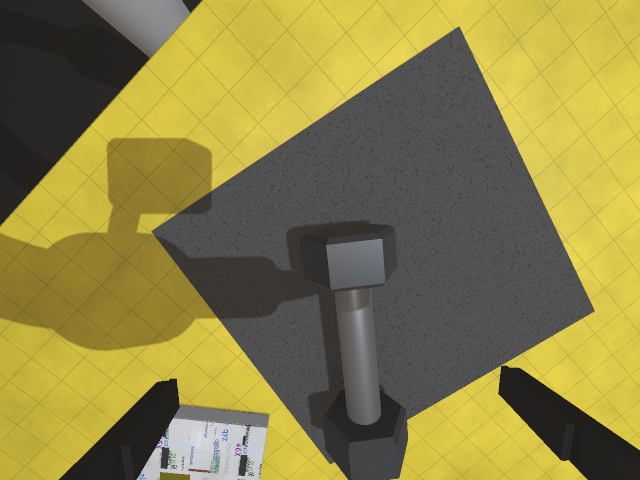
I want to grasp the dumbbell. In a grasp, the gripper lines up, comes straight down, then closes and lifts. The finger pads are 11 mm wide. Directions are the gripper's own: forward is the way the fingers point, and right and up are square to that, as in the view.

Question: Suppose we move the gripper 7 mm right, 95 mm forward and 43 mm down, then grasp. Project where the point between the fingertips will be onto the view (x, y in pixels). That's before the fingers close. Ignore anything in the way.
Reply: (336, 346)

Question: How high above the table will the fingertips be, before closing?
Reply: 23 mm

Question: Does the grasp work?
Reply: Yes
